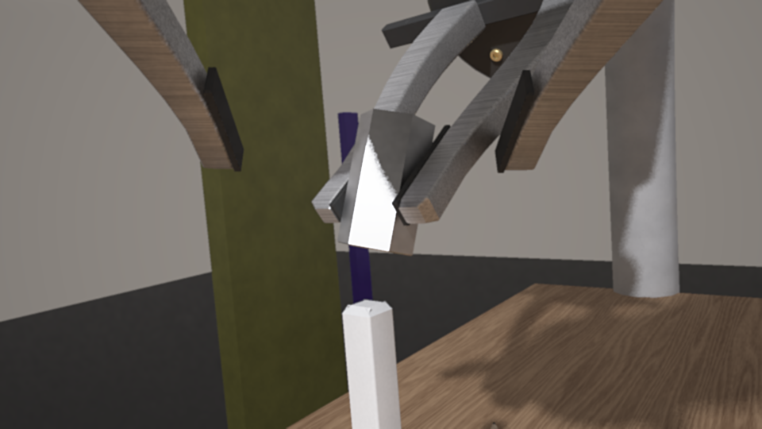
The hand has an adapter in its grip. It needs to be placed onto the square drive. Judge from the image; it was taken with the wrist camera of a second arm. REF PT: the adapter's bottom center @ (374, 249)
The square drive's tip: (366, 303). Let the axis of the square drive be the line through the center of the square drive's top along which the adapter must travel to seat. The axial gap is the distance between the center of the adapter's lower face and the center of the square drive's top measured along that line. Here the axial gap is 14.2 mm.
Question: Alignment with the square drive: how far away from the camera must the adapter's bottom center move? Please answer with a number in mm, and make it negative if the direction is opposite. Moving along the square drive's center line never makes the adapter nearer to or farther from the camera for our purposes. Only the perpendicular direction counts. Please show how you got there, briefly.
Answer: Bottom at (374, 249), square drive at (366, 303)
Gap along the axis ≈ 14.2 mm
Pushed straight on, it lands at (378, 303)
Its miss has a component of 1.1 px towards the camera
Scale that way ≈ 0.95 px/mm
Offset = 1.1 / 0.95 = 1.2 mm
Answer: +1.2
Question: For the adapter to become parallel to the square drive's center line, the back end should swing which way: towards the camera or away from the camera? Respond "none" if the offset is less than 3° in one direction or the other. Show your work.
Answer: If it were straight, the adapter would be seen about 82° from end-on
It's seen about 89° from end-on
Its back end leans 89 - 82 = 7° away from the camera, so its bottom points towards the camera
Answer: Towards
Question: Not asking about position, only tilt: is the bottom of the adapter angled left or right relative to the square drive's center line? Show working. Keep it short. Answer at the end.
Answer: Bottom at (374, 249)
30 mm back along its center line: (395, 133)
If it were straight, that would be at (364, 129)
The difference has a component of 30.5 px right
At about 3.96 px/mm, that's 30.5 / 3.96 = 7.7 mm
Its back end leans asin(7.7 / 30) = 15° that way, so its bottom points left
Answer: Left
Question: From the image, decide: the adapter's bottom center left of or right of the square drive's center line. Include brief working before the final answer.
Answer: Bottom at (374, 249), square drive at (366, 303)
Gap along the axis ≈ 14.2 mm
Pushed straight on, it lands at (378, 303)
Its miss has a component of 11.7 px right
Scale that way ≈ 3.9 px/mm
Offset = 11.7 / 3.9 = 3.0 mm
Answer: Right
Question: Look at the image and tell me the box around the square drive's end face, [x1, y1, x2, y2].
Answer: [345, 298, 388, 309]
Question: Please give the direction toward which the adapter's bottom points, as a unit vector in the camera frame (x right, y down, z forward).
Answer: [-0.18, 0.98, -0.05]
